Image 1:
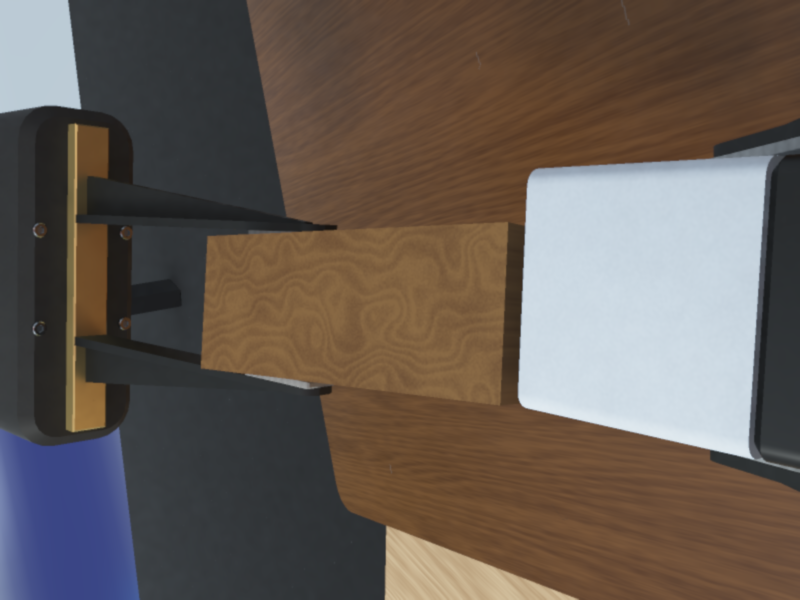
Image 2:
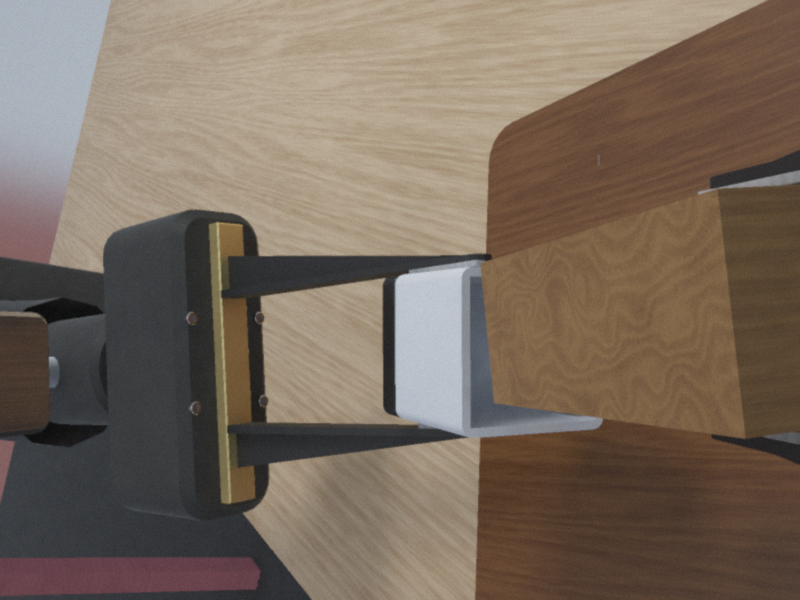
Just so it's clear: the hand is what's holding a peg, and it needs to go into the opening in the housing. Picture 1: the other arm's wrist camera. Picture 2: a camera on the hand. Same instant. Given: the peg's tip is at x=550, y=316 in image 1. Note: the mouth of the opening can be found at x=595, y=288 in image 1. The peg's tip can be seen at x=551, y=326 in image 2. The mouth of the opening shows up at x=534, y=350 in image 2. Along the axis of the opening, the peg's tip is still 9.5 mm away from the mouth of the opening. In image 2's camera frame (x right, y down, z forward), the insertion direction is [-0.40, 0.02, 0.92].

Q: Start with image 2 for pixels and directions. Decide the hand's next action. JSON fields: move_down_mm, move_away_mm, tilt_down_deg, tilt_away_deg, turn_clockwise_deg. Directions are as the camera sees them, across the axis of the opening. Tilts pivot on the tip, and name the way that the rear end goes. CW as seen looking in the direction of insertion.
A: {"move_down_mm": 6.3, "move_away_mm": 1.7, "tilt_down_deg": 2, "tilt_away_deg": 9, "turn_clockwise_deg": 4}

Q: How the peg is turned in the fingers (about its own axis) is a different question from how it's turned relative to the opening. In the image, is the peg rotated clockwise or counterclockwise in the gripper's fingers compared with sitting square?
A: counterclockwise
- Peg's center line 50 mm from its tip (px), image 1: x=368, y=309
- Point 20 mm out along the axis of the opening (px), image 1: x=516, y=282
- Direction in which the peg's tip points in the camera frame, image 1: [0.76, 0.02, -0.65]
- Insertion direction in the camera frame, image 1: [0.66, 0.08, -0.75]
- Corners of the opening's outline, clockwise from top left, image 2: x=469, y=276, x=594, y=278, x=595, y=420, x=470, y=428
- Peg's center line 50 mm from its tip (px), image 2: x=664, y=317
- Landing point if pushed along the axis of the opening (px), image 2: x=530, y=326
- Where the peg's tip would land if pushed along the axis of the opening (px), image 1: x=589, y=320
